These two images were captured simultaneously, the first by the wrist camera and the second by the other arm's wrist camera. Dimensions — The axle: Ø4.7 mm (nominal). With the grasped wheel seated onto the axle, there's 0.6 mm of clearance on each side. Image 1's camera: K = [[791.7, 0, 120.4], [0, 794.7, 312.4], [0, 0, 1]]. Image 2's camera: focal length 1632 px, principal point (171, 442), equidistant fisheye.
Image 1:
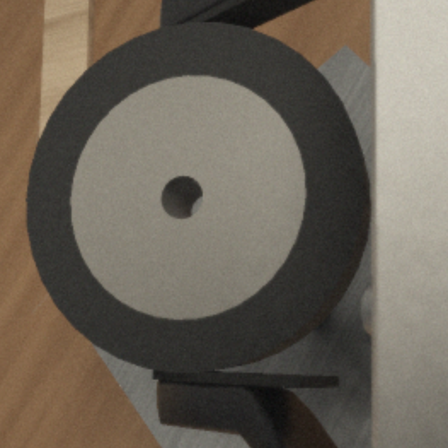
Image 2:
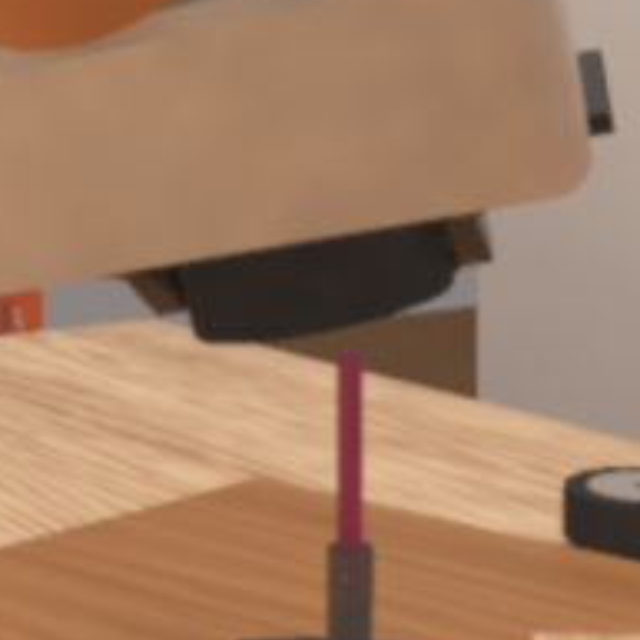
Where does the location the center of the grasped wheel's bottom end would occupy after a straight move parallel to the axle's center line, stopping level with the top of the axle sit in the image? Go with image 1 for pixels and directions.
(222, 228)
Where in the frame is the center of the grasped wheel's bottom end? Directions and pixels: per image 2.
(325, 310)
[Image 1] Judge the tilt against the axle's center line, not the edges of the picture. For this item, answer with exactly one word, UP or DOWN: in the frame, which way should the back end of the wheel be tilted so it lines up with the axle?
UP
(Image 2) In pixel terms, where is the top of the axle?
(350, 352)
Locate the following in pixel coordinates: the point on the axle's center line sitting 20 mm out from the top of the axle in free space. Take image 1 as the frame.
(187, 151)
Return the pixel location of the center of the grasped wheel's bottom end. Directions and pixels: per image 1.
(209, 213)
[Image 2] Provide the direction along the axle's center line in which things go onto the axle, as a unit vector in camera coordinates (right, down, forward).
[0.03, 0.97, 0.23]
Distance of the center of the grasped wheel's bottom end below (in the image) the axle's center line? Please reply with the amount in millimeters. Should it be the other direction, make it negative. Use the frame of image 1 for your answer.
4.4
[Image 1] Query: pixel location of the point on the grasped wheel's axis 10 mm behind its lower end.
(191, 203)
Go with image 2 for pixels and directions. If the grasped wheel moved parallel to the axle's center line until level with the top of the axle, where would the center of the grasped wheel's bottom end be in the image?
(325, 351)
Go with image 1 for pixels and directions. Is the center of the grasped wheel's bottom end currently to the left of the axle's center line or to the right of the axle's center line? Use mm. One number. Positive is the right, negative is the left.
-0.7
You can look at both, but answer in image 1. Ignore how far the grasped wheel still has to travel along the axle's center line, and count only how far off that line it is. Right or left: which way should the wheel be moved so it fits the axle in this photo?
right
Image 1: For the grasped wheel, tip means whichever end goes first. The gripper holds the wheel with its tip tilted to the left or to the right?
The tip is tilted to the left.
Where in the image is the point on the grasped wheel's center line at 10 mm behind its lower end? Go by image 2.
(312, 255)
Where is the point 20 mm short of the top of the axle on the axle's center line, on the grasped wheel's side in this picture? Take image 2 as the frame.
(349, 238)
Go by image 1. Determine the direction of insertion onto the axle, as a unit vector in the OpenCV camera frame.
[0.39, 0.22, 0.89]
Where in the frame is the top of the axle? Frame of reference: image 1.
(226, 201)
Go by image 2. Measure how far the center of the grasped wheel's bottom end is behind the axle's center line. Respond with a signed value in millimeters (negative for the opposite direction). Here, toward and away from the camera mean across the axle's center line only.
1.2
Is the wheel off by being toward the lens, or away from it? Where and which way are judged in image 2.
Away from the lens, 1.2 mm.
